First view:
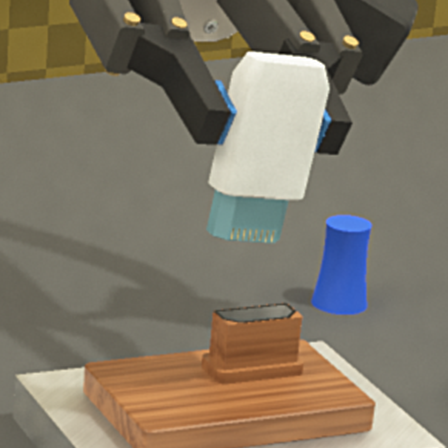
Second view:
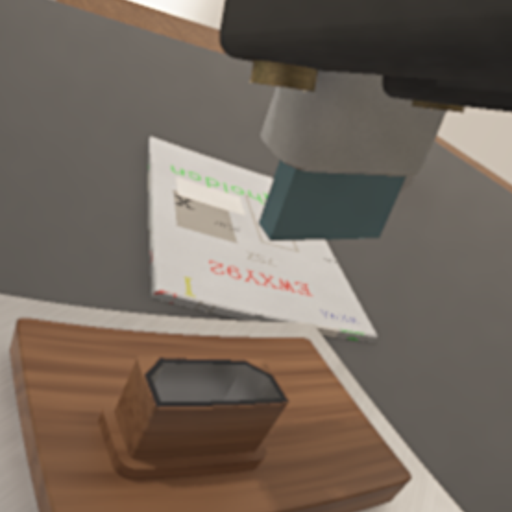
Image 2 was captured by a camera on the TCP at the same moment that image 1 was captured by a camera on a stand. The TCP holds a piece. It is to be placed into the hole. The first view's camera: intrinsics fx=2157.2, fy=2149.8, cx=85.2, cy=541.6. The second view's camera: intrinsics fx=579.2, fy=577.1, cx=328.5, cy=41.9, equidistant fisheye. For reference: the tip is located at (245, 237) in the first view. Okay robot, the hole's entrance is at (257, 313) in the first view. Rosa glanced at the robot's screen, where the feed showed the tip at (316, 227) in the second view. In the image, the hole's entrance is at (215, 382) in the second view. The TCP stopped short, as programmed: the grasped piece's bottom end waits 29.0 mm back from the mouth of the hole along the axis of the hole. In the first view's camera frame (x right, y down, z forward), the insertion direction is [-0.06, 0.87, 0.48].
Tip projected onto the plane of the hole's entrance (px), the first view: (236, 328)

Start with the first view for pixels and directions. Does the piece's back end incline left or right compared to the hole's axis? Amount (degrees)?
Right, 7 deg

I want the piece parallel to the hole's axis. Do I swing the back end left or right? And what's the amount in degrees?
Left, 7 deg
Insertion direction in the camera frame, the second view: [-0.43, 0.90, 0.10]
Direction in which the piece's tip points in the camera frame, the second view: [-0.32, 0.93, 0.19]
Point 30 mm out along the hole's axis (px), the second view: (287, 247)
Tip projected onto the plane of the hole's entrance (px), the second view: (250, 347)

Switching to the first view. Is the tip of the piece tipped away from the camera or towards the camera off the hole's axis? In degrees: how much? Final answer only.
Towards, 4 deg

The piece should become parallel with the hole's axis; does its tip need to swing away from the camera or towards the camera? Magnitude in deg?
Away, 4 deg
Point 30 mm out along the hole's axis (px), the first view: (267, 220)

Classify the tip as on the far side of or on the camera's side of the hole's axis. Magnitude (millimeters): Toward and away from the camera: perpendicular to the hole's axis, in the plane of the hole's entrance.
Camera's side, 13.0 mm
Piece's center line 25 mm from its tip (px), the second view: (367, 95)
